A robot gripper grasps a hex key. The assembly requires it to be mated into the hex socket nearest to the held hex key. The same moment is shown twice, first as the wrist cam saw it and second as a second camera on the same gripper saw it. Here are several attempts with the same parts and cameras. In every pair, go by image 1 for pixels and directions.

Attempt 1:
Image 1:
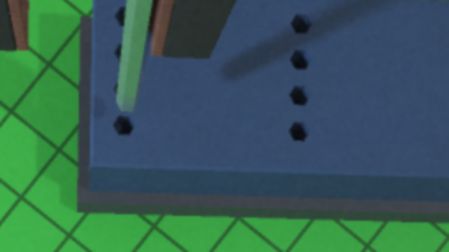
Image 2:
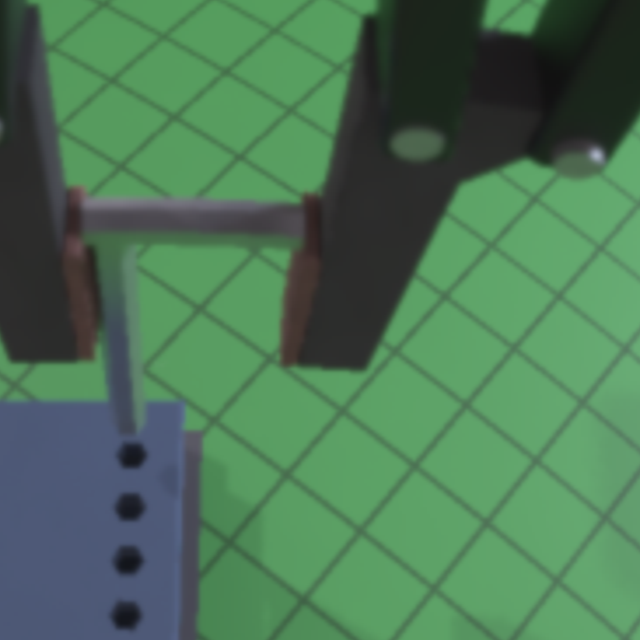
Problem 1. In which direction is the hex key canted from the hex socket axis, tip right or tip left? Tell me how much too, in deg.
0°
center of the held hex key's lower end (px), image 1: (127,102)
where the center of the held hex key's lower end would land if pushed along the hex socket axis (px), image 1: (124,125)

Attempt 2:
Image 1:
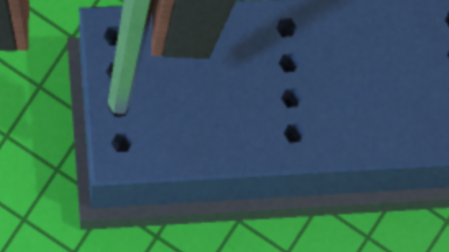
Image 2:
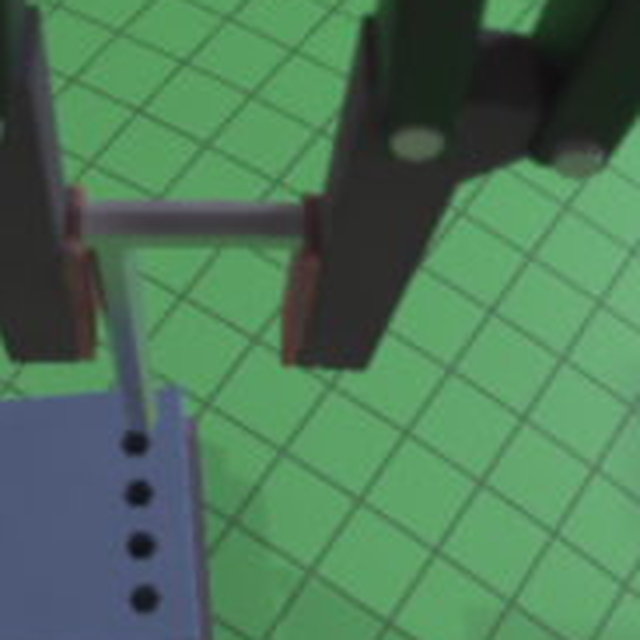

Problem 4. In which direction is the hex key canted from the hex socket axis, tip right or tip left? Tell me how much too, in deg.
left, 2°
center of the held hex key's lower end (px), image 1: (119,104)
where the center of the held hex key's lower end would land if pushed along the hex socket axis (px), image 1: (115,131)
